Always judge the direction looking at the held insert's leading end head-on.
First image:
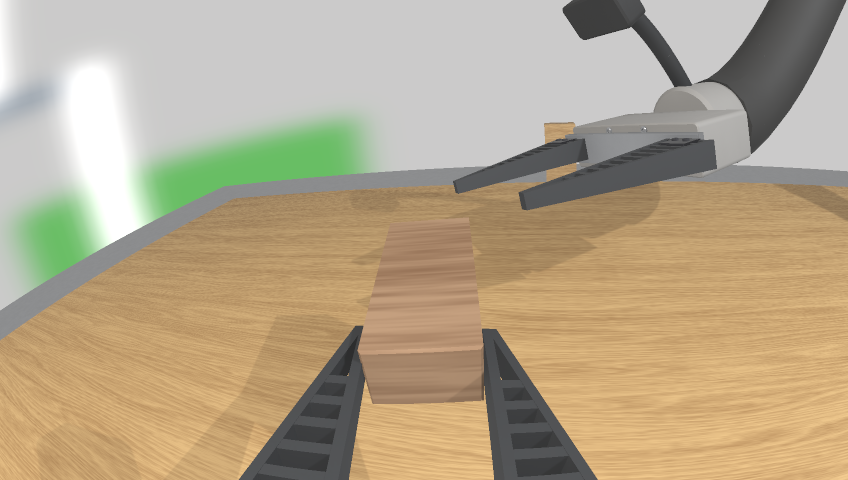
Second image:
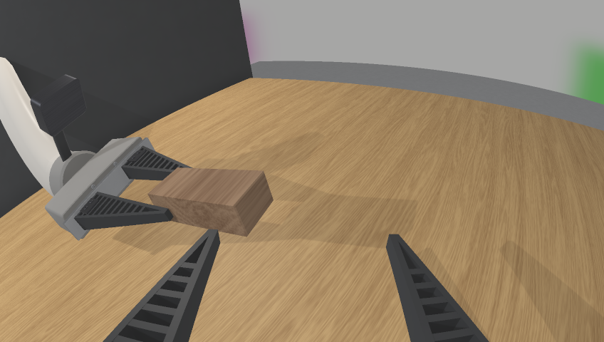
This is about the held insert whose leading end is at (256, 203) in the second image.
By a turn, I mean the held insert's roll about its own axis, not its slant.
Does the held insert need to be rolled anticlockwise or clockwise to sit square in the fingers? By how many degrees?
7° anticlockwise
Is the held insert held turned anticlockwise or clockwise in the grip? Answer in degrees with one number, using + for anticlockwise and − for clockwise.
-7
